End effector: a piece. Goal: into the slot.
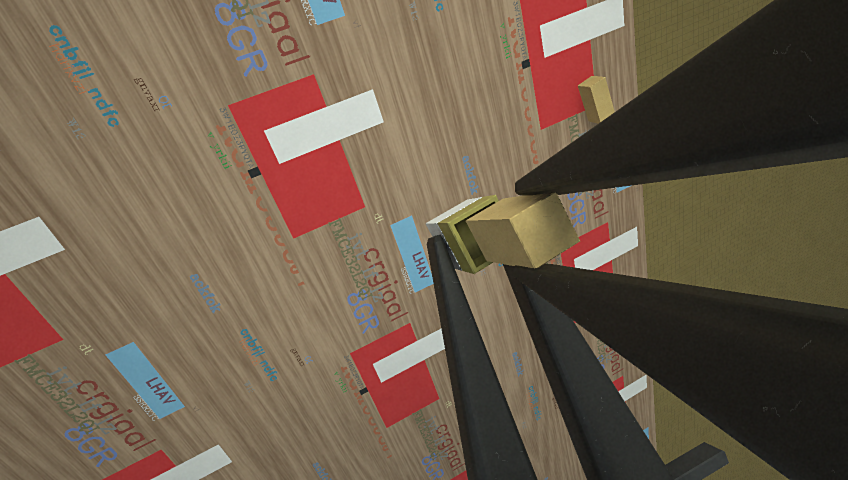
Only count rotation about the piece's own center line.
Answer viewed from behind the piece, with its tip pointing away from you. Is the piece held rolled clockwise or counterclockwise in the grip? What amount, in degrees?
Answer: 30 degrees counterclockwise
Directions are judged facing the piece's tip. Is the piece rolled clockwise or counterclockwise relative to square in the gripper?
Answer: Clockwise
